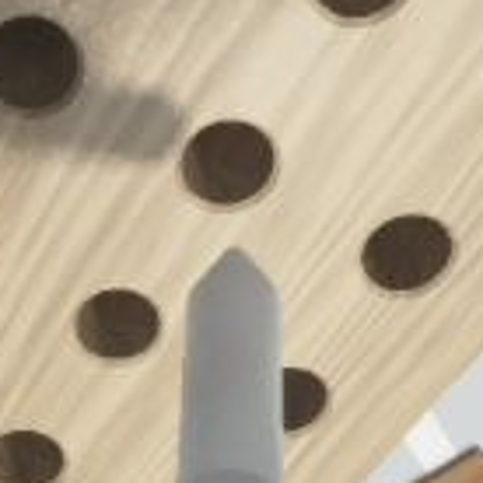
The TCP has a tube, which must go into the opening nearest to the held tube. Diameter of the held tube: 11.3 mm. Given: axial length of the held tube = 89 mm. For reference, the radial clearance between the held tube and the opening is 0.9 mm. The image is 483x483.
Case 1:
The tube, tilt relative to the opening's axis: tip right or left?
right
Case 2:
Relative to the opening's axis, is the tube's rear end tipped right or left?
left
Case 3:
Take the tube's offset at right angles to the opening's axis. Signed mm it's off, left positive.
0.8 mm
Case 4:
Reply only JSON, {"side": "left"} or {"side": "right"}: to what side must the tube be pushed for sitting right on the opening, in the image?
{"side": "right"}
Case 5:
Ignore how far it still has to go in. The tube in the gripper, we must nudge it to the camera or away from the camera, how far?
Away from the camera, 3.8 mm.
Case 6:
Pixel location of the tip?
[234, 255]
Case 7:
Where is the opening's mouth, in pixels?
[228, 166]
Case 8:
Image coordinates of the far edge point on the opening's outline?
[233, 207]
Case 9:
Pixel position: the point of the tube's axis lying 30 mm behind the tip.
[230, 417]
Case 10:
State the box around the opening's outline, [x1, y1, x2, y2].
[181, 123, 275, 208]
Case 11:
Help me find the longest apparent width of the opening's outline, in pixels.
96 px
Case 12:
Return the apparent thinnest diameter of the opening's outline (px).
83 px
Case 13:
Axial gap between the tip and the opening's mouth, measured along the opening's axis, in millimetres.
27.1 mm
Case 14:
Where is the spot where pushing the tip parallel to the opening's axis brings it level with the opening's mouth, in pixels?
[219, 143]
